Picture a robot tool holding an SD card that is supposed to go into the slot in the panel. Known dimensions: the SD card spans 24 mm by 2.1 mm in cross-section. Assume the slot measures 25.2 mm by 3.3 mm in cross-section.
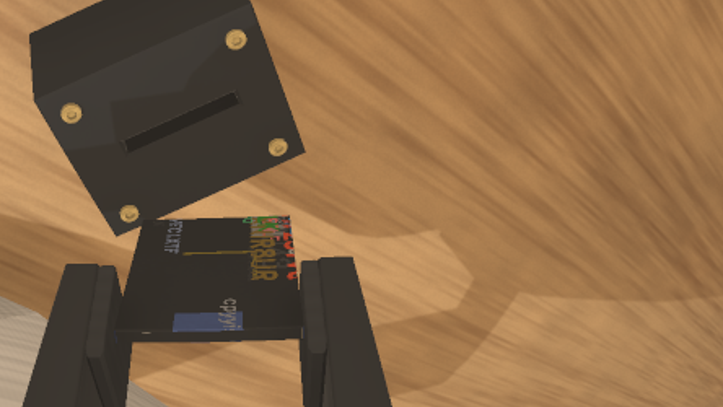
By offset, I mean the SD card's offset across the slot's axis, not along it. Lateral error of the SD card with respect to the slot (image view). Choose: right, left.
Left

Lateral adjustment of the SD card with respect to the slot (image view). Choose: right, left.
Right

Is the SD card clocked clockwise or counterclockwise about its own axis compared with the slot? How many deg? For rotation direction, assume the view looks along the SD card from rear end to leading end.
Clockwise, 18.4 degrees

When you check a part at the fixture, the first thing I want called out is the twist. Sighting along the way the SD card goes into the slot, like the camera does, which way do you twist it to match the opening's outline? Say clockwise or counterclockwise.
counterclockwise
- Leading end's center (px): [216, 223]
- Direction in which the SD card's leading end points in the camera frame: [0.02, -0.29, 0.96]

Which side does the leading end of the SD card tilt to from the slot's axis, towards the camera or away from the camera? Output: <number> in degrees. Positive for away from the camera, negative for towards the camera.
17.6

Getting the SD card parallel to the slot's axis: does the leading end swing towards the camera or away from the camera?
Towards
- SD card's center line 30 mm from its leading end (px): [209, 327]
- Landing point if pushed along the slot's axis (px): [173, 112]
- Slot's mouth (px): [181, 124]
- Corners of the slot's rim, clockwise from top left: [122, 143], [235, 92], [240, 105], [128, 155]

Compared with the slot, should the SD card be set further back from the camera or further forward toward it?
Further back

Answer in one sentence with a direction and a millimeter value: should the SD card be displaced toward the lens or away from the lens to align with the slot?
It should be displaced 3.3 mm away from the lens.
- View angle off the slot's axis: 34.3 degrees

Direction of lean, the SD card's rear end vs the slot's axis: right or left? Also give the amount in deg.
Left, 11.1 degrees

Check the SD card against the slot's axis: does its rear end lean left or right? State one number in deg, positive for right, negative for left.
-11.1
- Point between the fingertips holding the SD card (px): [211, 302]
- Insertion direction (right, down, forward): [-0.26, -0.48, 0.84]
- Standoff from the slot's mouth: 35.3 mm
